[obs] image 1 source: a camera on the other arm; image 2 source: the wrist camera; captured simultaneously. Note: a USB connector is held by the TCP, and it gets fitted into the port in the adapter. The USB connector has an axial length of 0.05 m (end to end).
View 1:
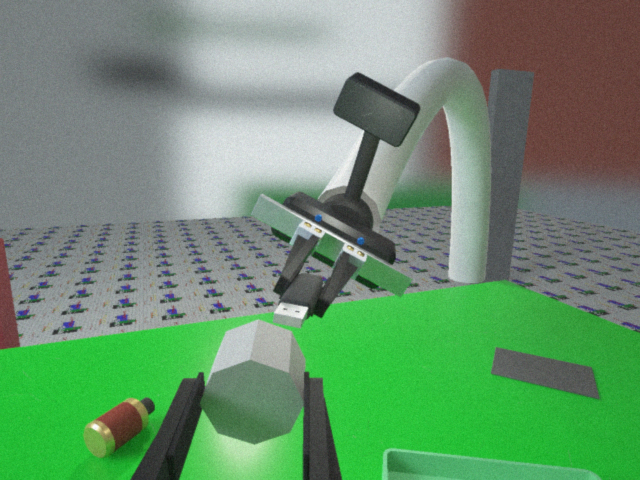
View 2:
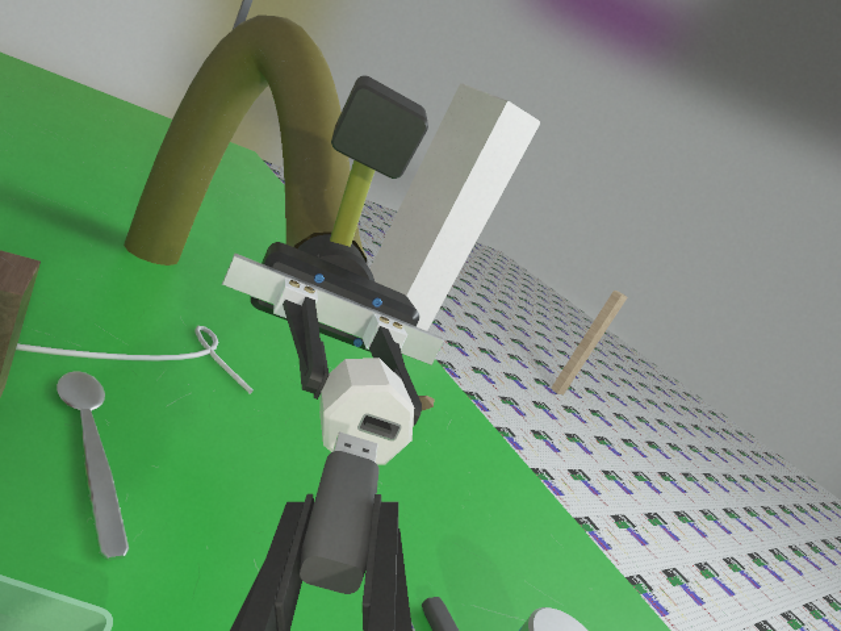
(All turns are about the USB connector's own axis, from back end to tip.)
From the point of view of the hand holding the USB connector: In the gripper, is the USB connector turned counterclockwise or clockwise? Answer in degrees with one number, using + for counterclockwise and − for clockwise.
-19
